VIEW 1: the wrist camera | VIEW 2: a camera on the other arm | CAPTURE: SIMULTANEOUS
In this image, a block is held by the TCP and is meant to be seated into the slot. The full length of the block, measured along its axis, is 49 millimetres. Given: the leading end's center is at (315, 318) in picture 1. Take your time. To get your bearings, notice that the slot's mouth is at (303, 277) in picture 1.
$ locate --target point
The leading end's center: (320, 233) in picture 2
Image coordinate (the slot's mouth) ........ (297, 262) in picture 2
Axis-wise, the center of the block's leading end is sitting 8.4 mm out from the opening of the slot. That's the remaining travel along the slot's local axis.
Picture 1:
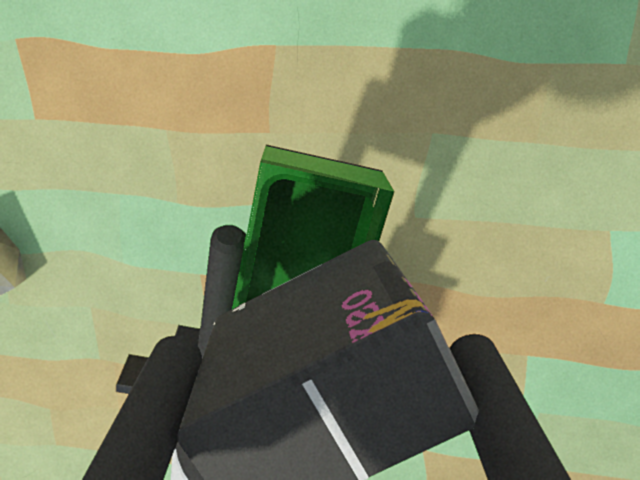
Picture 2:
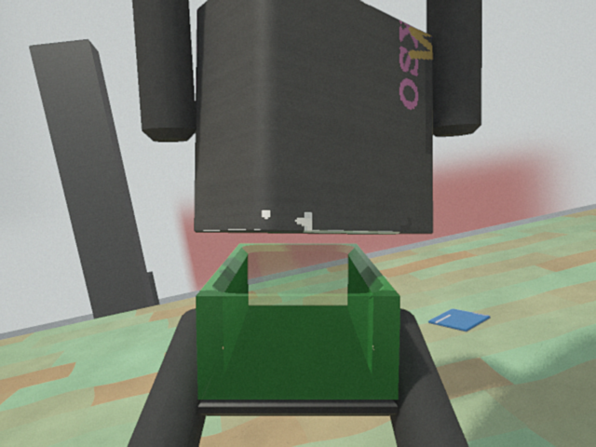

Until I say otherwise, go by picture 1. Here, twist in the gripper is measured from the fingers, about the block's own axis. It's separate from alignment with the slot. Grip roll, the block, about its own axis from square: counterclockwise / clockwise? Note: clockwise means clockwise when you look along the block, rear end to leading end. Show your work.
Across its leading end, its midline runs from (234, 359) to (399, 277)
Square in the fingers, that would run from (222, 322) to (406, 315)
So it's rolled about 26° counterclockwise
=> counterclockwise
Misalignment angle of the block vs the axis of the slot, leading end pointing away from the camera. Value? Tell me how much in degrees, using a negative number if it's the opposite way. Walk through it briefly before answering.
Leading end at (315, 318)
30 mm back along its center line: (323, 374)
If it were straight, that would be at (319, 390)
The difference has a component of 14.3 px toward the camera
At about 3.52 px/mm, that's 14.3 / 3.52 = 4.1 mm
Its rear end leans asin(4.1 / 30) = 8° that way, so its leading end points away from the camera
=> 8
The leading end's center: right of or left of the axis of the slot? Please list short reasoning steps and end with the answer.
Leading end at (315, 318), slot at (303, 277)
Gap along the axis ≈ 8.4 mm
Pushed straight in, it lands at (315, 303)
Its miss has a component of 10.8 px right
Scale that way ≈ 3.35 px/mm
Offset = 10.8 / 3.35 = 3.2 mm
=> right
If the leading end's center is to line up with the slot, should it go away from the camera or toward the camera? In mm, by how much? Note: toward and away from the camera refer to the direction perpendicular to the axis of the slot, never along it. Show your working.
Picture 1: leading end at (315, 318), slot at (303, 277)
Picture 2: leading end at (320, 233), slot at (297, 262)
Let g be the gap along the axis, d the offset away from picture 1's camera, and s the offset to the right in picture 1
s ≈ 3.2 mm
In picture 1 it looks 11.9 mm out along the axis: 0.46 g + 0.89 d - 0.02 s = 11.9
In picture 2 it looks 6.7 mm out along the axis: 0.98 g - 0.19 d + 0.05 s = 6.7
Solving: g = 8.4 mm, d = 9.1 mm
=> toward, 9.1 mm
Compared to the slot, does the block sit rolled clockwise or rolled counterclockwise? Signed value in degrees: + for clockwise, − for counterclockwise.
51
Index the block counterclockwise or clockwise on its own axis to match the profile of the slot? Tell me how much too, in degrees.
counterclockwise, 51 degrees
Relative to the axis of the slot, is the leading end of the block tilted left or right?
left
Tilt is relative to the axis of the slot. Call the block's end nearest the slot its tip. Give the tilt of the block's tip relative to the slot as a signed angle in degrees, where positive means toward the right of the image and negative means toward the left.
-2°
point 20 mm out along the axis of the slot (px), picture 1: (303, 313)
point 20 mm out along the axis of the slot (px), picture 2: (297, 182)
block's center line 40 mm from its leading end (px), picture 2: (321, 63)
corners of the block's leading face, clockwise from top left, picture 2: (188, 232), (261, 231), (438, 234), (355, 234)
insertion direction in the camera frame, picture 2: [0.00, 0.99, 0.11]
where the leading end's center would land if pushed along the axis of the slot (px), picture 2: (320, 269)
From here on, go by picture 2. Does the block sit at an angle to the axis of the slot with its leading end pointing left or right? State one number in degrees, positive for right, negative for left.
0
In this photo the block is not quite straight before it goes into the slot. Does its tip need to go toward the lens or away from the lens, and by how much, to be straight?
Away from the lens, 8°
